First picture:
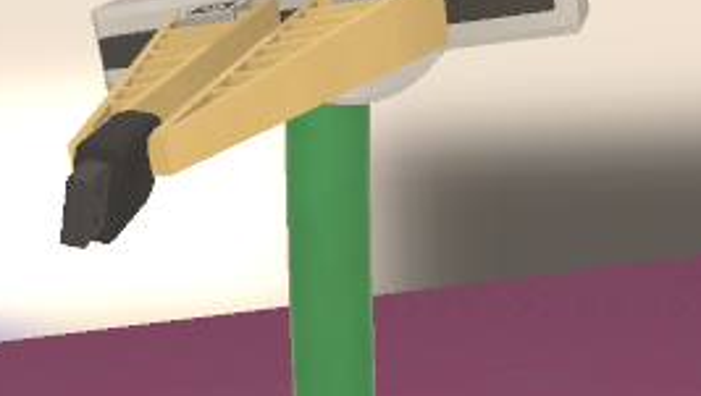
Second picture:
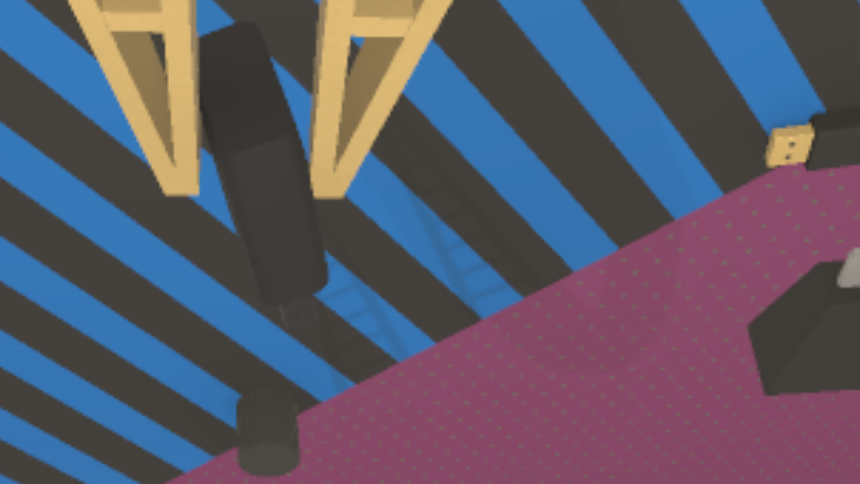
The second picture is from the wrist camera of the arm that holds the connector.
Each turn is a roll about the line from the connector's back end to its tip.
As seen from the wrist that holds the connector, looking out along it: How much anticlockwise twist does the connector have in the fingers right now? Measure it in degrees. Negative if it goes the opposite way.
18

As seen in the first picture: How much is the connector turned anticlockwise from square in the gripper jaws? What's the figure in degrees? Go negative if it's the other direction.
-18

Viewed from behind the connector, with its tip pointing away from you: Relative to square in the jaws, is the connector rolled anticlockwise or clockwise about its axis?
anticlockwise

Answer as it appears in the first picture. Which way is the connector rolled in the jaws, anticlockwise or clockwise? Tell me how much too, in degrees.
clockwise, 18°

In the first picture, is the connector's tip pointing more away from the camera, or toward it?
toward
